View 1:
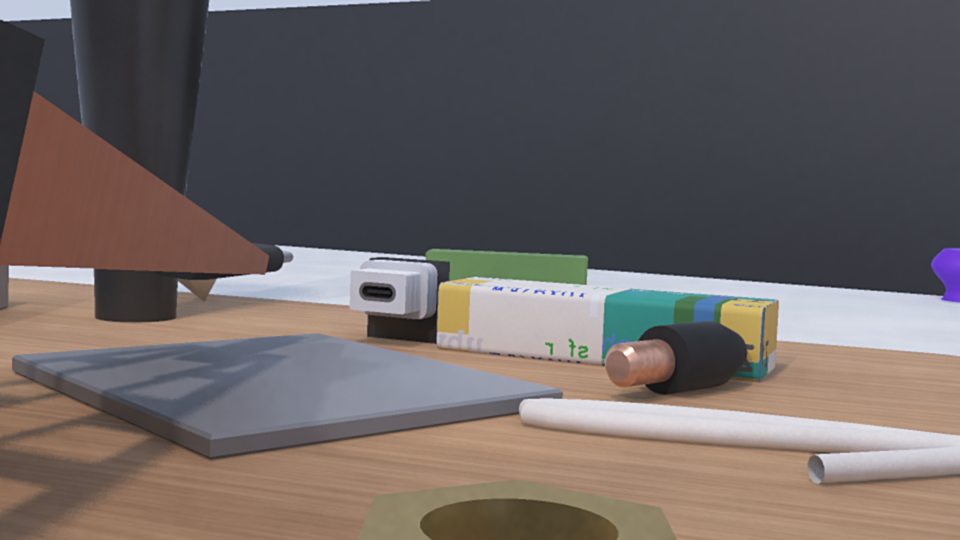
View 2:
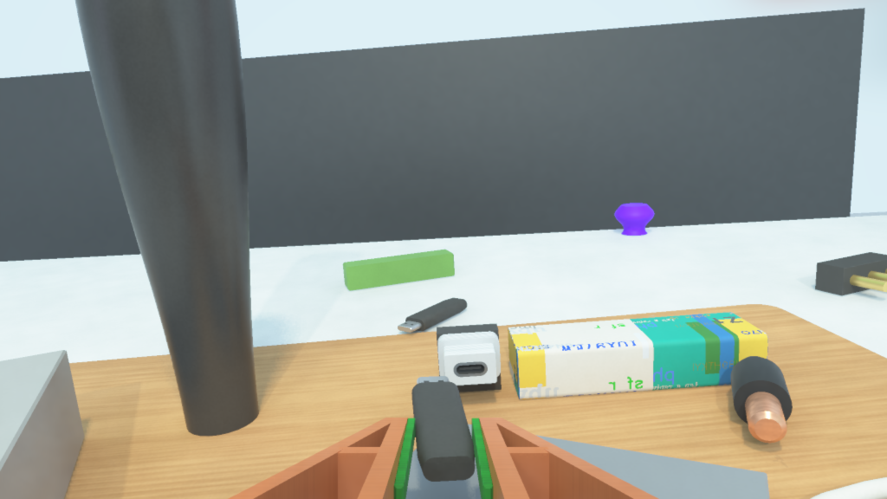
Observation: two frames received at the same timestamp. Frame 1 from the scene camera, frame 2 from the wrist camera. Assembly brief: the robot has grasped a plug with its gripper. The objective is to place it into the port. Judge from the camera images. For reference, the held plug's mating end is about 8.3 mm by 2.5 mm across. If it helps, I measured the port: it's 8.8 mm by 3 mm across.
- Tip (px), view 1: (277, 255)
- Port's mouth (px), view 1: (377, 292)
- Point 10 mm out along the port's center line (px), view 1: (357, 295)
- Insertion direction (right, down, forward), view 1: [0.40, -0.06, 0.91]
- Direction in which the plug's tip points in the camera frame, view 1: [0.32, -0.06, 0.95]
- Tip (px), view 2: (432, 380)
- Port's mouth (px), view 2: (470, 369)
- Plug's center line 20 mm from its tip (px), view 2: (439, 417)
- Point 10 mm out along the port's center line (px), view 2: (472, 383)
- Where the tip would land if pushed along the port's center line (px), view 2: (434, 341)
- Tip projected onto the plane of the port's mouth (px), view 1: (342, 250)
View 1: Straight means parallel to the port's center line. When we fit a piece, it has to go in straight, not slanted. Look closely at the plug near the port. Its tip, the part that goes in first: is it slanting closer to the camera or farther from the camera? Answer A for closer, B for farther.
B
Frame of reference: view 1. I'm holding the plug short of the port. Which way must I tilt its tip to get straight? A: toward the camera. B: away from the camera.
A
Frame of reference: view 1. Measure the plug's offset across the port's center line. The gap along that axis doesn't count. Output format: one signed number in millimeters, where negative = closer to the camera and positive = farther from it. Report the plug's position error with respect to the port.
9
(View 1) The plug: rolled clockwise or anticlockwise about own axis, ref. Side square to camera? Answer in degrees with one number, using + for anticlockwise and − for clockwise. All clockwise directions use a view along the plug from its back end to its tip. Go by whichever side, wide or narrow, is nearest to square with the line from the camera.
-12
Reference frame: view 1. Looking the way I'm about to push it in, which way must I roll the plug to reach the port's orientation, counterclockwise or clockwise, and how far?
Counterclockwise, 4°.
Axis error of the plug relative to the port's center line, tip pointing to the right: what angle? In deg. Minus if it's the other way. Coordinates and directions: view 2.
-5
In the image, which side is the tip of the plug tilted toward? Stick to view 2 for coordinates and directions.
Left
